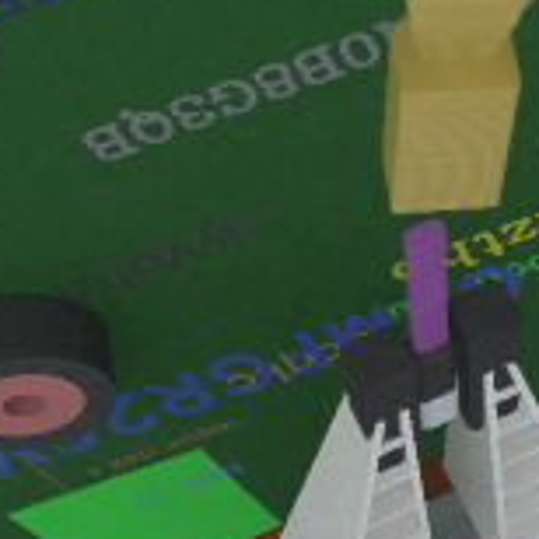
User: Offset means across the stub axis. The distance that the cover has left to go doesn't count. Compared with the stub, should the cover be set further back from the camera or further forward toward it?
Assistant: Further back

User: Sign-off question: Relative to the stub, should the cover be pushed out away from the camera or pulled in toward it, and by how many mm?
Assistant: Out away from the camera, 18.7 mm

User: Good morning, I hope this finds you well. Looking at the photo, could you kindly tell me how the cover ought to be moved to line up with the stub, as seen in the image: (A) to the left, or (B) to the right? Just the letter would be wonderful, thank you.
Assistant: A

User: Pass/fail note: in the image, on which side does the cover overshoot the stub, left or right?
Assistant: Right

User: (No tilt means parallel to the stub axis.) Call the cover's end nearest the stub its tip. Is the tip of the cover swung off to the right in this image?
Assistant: No.

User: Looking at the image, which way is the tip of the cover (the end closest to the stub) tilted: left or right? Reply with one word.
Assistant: left

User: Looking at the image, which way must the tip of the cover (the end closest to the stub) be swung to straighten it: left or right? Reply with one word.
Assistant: right

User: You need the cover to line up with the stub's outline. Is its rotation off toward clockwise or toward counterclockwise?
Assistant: It's off toward clockwise.

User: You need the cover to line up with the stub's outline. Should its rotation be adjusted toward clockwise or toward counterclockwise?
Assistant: It should be adjusted toward counterclockwise.

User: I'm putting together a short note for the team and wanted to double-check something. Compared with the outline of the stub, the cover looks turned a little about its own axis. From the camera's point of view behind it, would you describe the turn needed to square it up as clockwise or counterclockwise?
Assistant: Counterclockwise

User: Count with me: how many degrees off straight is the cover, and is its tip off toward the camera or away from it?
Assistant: 2 degrees, toward the camera.

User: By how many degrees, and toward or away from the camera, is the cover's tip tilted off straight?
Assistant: 2 degrees, toward the camera.

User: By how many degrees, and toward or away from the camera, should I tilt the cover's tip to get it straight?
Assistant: 2 degrees, away from the camera.
